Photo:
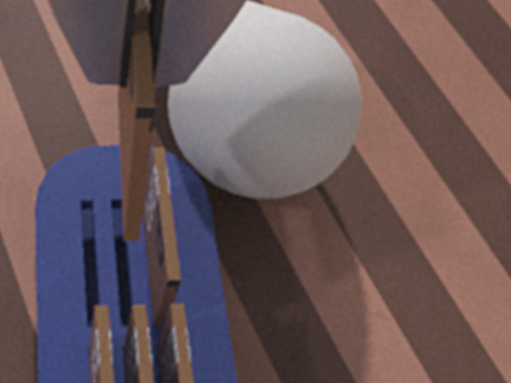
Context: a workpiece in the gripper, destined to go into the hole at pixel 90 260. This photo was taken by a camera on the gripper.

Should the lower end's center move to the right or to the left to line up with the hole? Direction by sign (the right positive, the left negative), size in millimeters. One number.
-4

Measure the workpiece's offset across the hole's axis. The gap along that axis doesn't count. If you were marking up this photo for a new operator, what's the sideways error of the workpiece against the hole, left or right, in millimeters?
Right, 4 mm

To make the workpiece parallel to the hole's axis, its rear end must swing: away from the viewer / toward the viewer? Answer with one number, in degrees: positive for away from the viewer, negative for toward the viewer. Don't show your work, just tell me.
-1

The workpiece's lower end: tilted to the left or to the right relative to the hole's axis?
right

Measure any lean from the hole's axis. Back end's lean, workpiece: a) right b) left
b

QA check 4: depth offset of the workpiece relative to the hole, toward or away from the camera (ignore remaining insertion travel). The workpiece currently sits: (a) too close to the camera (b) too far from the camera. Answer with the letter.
a

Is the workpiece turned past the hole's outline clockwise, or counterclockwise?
clockwise

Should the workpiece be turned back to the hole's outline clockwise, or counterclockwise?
counterclockwise

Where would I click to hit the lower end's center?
(127, 166)

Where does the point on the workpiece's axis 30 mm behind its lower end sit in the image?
(139, 32)

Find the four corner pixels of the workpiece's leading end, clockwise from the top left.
(117, 98), (131, 98), (139, 241), (123, 241)

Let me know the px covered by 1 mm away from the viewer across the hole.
5.2

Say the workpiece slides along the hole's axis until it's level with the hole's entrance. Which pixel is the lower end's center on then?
(111, 269)
